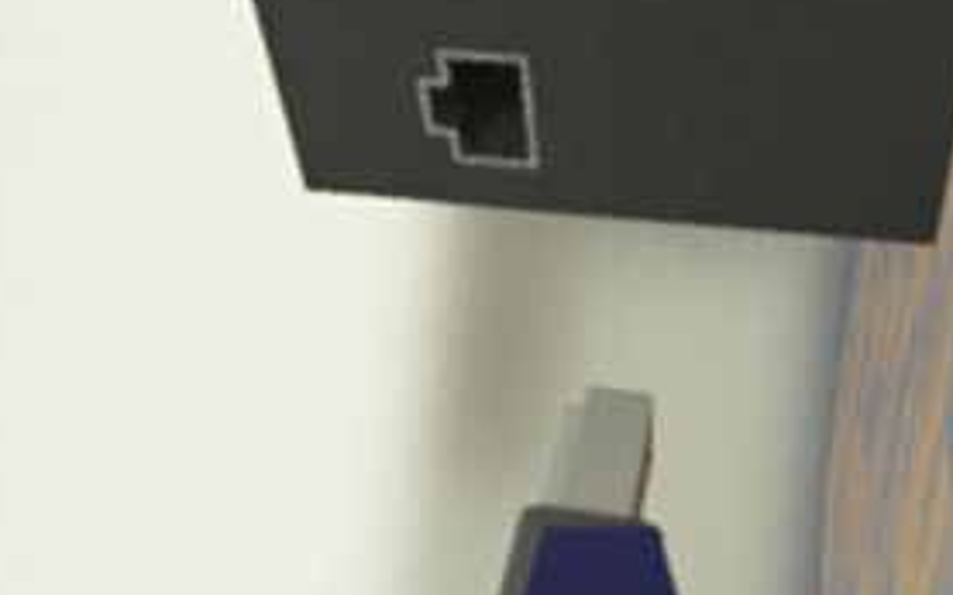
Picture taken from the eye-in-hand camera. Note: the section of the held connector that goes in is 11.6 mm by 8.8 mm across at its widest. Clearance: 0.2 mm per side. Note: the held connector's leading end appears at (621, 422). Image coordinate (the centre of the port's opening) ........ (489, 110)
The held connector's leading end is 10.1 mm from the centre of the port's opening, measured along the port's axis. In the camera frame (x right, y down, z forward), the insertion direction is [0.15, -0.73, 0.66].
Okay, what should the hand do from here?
Shift the held connector 19.4 mm left and 27.7 mm towards the camera. Then slide it straight in.

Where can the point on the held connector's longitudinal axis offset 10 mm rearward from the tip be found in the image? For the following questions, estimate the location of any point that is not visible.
(603, 505)

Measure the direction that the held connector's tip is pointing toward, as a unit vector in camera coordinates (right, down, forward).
[0.18, -0.73, 0.66]

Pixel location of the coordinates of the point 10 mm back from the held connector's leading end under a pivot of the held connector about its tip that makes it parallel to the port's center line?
(606, 506)

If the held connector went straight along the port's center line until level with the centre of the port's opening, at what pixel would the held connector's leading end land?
(636, 346)
